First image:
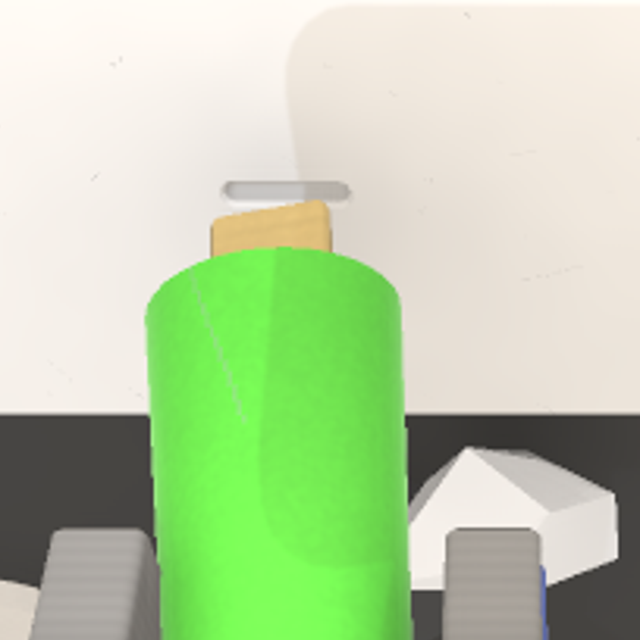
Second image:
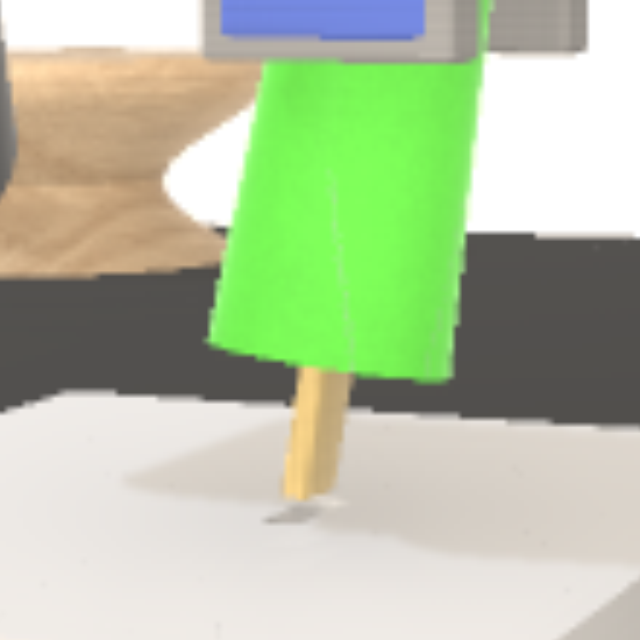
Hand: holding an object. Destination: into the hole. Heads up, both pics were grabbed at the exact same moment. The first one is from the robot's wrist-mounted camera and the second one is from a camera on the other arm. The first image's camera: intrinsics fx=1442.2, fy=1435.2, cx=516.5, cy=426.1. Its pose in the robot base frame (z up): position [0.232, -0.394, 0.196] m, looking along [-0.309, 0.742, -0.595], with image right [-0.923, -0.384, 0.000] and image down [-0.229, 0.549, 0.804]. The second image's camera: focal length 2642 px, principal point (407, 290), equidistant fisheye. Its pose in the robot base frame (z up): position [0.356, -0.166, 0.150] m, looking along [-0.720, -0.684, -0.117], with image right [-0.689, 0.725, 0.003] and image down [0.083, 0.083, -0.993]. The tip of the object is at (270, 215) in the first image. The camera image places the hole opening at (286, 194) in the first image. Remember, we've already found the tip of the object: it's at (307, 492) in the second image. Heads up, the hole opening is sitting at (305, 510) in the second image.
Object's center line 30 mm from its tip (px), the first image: (284, 541)
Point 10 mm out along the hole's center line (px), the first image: (274, 284)

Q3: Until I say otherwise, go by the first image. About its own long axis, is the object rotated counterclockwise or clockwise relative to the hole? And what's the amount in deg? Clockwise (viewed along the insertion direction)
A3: Counterclockwise, 8°
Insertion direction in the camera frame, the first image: [0.00, -0.80, 0.60]

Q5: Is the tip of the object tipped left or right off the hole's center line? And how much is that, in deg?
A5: Left, 8°

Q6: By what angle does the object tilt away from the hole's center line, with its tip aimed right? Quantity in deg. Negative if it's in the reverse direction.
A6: -8
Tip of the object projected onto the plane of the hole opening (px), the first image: (272, 201)

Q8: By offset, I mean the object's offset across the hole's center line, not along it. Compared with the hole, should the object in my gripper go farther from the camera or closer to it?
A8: It should go closer to the camera.

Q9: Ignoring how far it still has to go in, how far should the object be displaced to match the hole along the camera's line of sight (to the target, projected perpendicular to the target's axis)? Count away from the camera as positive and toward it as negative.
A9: -1 mm
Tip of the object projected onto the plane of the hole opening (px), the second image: (307, 514)
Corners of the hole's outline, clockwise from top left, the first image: (222, 184), (347, 184), (349, 204), (226, 204)

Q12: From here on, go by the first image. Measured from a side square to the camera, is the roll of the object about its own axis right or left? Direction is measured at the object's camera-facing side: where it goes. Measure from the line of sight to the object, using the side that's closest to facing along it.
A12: Left
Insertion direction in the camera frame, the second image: [0.00, 0.99, 0.12]

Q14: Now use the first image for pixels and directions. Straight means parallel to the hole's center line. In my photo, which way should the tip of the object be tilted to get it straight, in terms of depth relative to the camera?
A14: Away from the camera

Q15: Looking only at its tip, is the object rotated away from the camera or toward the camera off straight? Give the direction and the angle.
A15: Toward the camera, 5°

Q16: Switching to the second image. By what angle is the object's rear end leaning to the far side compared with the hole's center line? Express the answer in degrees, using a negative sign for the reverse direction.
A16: 4
